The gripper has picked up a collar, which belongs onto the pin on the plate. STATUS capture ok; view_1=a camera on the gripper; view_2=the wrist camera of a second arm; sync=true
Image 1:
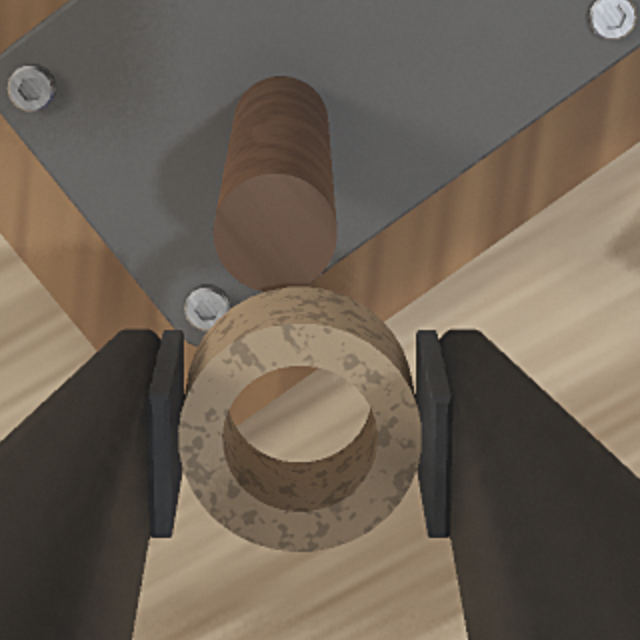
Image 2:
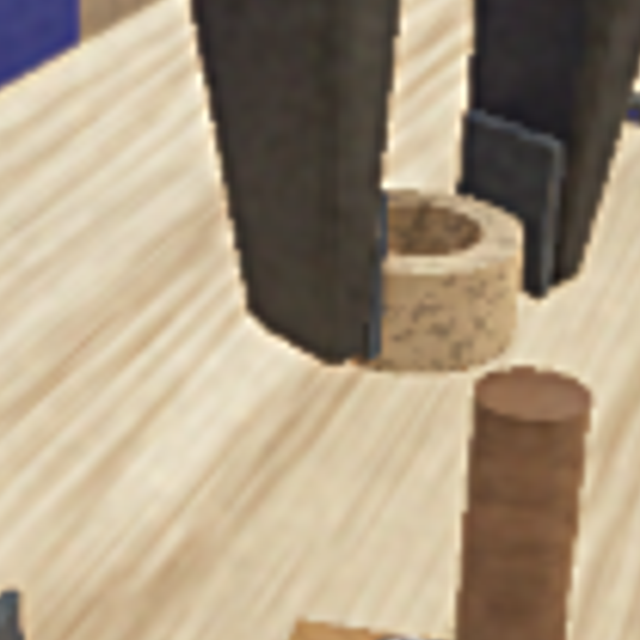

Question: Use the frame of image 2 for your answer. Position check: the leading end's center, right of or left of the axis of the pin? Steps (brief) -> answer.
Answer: Leading end at (408, 328), pin at (532, 393)
Gap along the axis ≈ 1.9 mm
Pushed straight on, it lands at (407, 344)
Its miss has a component of 128.4 px left
Scale that way ≈ 10.02 px/mm
Offset = 128.4 / 10.02 = 12.8 mm
=> Left
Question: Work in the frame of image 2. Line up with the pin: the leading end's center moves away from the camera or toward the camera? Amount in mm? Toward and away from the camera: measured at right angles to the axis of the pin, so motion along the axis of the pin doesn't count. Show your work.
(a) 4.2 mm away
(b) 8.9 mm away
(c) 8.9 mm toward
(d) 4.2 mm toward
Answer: Image 2: leading end at (408, 328), pin at (532, 393)
Image 1: leading end at (299, 394), pin at (275, 233)
Let g be the gap along the axis, d the offset away from image 2's camera, and s the offset to the right in image 2
s ≈ -12.8 mm
In image 2 it looks 5.4 mm out along the axis: 0.89 g + 0.45 d + 0.02 s = 5.4
In image 1 it looks 3.1 mm across the axis (right is positive): -0.69 d - 0.72 s = 3.1
Solving: g = 1.9 mm, d = 8.9 mm
=> c
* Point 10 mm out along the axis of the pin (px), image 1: (273, 265)
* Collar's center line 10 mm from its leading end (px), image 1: (300, 435)
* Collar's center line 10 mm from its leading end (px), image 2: (414, 238)
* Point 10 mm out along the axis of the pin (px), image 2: (541, 300)
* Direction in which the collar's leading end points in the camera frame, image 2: [-0.04, 0.89, 0.46]
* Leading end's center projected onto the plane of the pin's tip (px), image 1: (299, 387)
